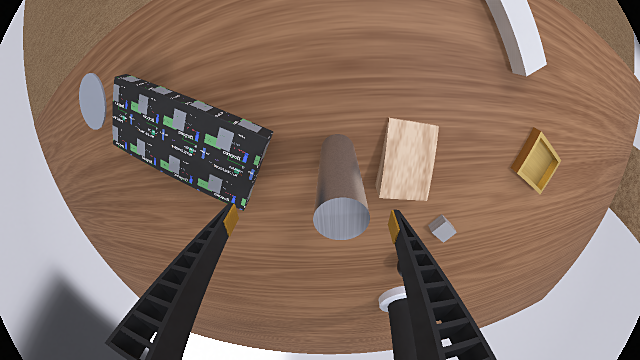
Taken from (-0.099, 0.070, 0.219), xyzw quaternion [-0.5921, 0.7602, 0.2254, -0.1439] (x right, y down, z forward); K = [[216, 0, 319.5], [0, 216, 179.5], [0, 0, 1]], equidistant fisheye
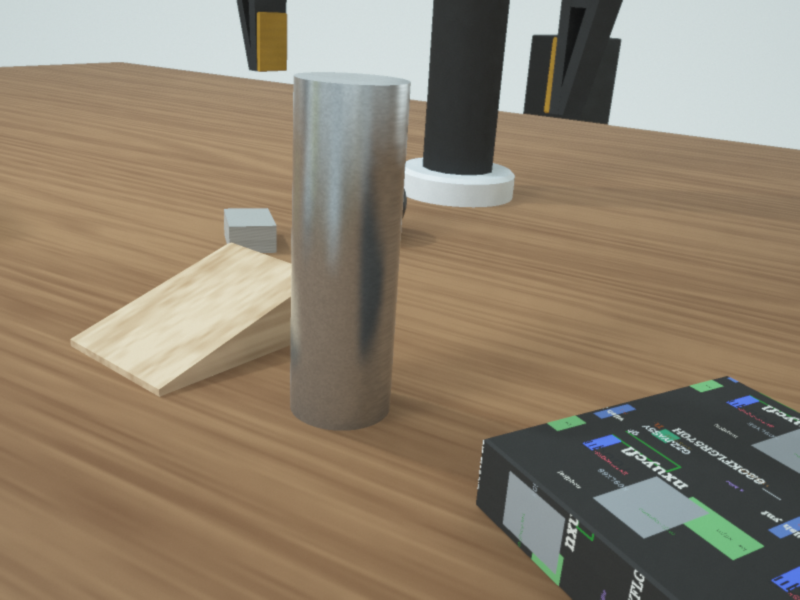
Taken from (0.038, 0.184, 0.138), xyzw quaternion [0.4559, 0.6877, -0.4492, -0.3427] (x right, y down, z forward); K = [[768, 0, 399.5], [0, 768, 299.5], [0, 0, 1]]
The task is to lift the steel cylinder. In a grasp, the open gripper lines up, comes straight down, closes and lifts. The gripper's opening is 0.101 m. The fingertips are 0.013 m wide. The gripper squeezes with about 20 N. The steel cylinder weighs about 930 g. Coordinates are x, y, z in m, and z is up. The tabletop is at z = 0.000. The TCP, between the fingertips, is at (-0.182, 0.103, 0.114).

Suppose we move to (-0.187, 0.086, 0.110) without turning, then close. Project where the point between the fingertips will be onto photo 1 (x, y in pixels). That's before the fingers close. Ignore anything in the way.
(339, 213)

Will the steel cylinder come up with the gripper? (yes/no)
yes
